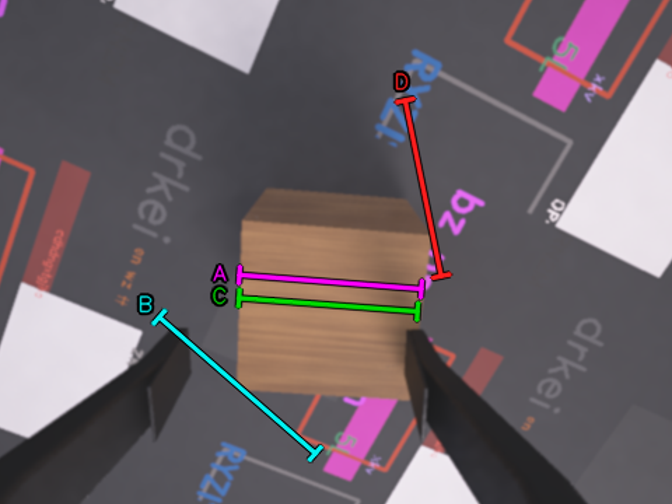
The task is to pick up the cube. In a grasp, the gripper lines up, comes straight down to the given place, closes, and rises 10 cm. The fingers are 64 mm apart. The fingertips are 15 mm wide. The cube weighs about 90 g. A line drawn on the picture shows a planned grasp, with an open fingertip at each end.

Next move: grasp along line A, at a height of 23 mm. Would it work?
Yes
